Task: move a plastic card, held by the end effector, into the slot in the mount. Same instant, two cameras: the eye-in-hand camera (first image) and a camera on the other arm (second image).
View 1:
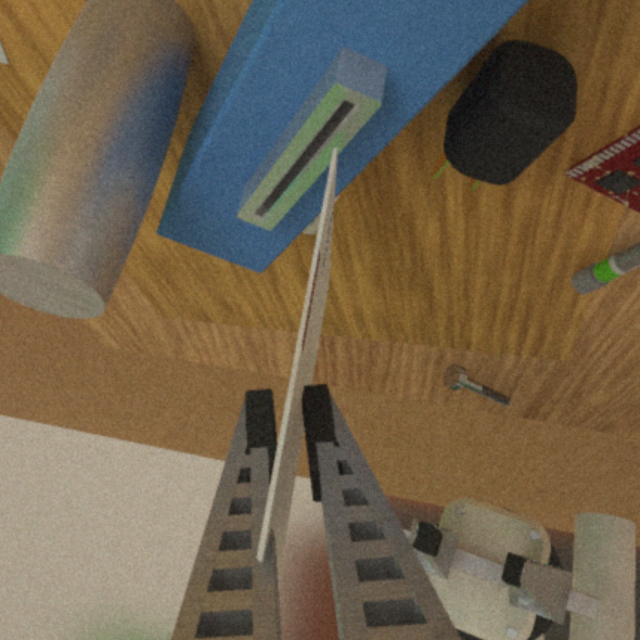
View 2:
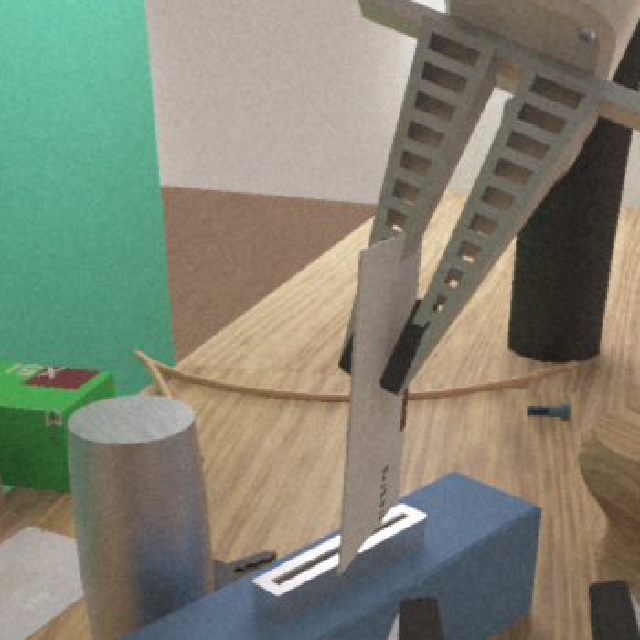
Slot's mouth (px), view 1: [297, 169]
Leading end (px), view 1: [331, 223]
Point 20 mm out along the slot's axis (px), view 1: [280, 238]
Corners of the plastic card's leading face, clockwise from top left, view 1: [333, 151], [337, 152], [329, 279], [326, 278]
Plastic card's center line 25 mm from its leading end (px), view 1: [315, 309]
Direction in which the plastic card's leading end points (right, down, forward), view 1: [0.21, -0.85, 0.48]
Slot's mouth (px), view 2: [345, 545]
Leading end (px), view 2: [370, 534]
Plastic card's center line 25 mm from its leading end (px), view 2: [376, 455]
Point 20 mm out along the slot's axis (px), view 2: [345, 487]
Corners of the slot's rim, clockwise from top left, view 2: [272, 580], [402, 512], [408, 515], [279, 583]
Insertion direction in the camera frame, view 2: [-0.05, 0.89, 0.45]
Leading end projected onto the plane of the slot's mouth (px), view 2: [369, 563]
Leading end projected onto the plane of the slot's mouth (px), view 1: [337, 191]
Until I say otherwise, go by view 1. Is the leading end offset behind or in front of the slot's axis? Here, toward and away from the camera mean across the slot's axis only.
Behind
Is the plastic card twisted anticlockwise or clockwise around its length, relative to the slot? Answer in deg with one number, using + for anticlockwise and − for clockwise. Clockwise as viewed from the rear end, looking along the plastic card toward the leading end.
25
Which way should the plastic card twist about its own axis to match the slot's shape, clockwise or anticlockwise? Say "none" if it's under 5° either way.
Clockwise
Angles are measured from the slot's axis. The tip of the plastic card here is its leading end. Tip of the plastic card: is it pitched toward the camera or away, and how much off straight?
Away, 5°
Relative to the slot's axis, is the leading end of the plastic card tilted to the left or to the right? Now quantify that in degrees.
1° left
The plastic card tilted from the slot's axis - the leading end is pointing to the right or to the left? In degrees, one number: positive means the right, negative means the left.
-1
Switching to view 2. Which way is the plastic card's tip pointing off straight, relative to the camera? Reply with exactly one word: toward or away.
toward
